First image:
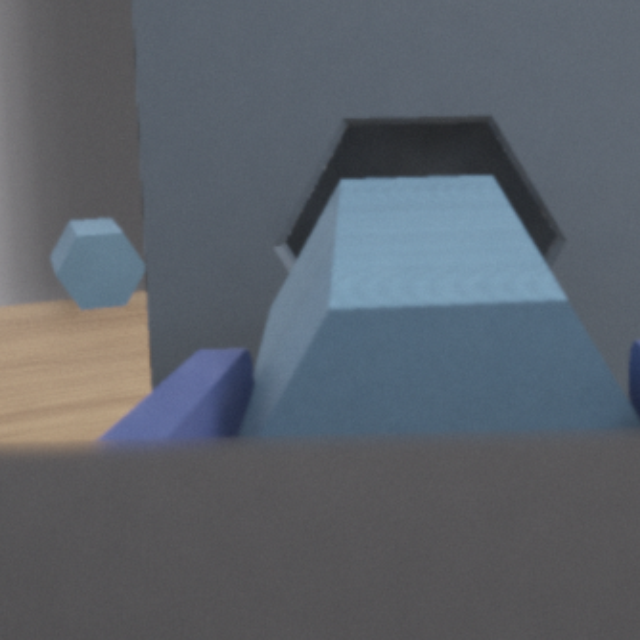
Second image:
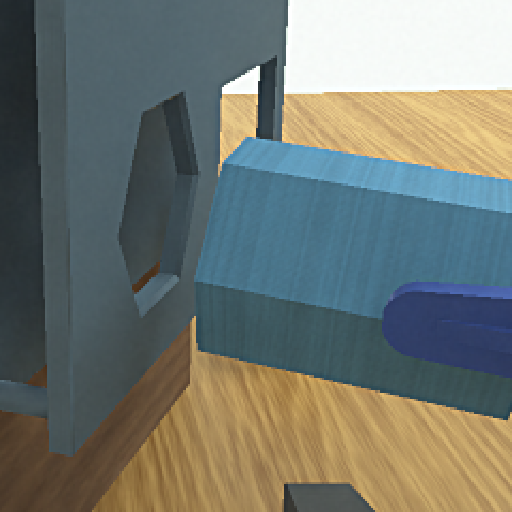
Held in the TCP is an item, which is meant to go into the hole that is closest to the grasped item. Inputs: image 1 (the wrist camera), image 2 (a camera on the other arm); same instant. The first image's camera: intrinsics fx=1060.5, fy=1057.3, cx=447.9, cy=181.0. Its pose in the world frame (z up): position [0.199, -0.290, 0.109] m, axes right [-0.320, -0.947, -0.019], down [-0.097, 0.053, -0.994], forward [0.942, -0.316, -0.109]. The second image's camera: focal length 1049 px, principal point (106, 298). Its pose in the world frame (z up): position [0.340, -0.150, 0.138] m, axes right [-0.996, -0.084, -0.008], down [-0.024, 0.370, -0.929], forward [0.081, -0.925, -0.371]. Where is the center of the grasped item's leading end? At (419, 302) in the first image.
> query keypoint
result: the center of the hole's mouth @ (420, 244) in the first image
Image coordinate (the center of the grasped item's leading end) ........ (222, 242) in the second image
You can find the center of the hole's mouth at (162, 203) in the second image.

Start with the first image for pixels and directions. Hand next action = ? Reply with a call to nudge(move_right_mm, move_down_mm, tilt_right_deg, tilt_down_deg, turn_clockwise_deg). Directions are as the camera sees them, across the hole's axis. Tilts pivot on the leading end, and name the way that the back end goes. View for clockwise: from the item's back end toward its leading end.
nudge(0.0, -6.1, -4, -6, 0)
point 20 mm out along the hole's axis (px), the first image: (418, 270)
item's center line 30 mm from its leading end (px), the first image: (434, 389)
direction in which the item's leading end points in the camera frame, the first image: [-0.08, -0.20, 0.98]
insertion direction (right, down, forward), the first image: [-0.01, -0.11, 0.99]
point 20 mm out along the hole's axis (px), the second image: (270, 214)
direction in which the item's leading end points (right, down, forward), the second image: [-0.94, -0.21, 0.27]
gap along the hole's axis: 11.6 mm
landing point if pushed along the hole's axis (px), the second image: (162, 234)
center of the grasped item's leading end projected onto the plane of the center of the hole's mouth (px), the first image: (420, 284)
